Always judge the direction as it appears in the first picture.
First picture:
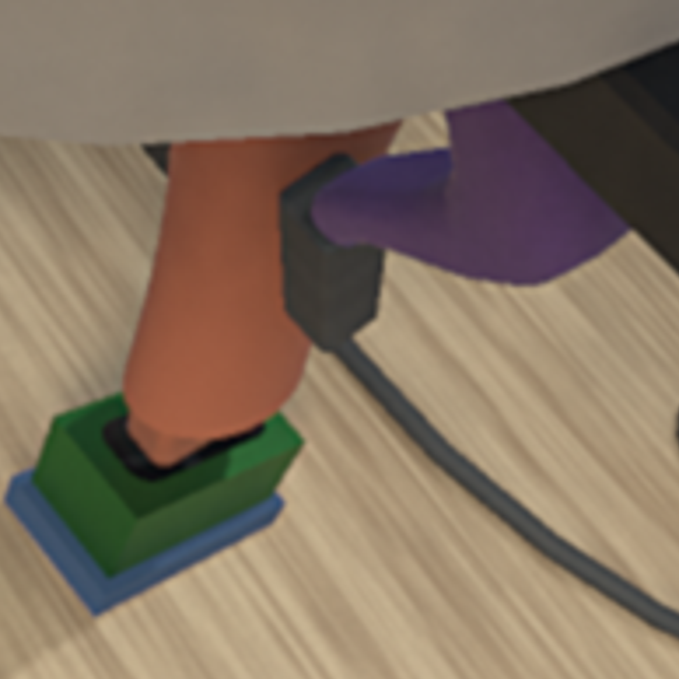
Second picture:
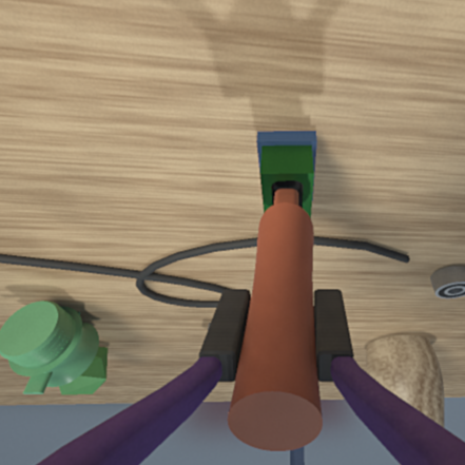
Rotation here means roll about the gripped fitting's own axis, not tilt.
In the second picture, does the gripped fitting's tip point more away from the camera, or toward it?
away
